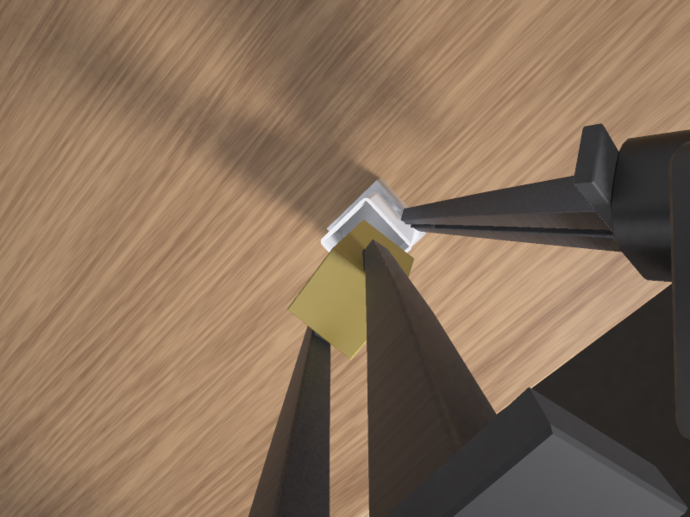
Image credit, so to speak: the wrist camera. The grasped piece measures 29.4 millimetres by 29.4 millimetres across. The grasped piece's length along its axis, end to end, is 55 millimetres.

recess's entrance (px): (365, 244)
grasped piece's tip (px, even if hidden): (370, 262)
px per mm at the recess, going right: 1.8
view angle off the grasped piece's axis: 20°
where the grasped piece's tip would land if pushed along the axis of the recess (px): (378, 249)
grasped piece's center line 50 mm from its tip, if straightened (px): (348, 298)
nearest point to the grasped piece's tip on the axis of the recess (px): (355, 256)
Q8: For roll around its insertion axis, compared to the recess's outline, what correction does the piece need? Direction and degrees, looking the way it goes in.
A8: Clockwise 9°
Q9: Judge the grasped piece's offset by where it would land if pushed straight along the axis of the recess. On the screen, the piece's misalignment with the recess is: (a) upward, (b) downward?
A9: (b) downward
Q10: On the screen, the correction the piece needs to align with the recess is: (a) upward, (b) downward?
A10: (a) upward
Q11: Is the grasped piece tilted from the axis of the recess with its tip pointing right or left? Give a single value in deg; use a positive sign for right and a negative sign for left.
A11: 1
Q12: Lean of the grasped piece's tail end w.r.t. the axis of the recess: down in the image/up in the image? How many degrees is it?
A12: down, 1°
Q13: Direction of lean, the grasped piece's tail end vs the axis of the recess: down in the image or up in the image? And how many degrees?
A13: down, 1°
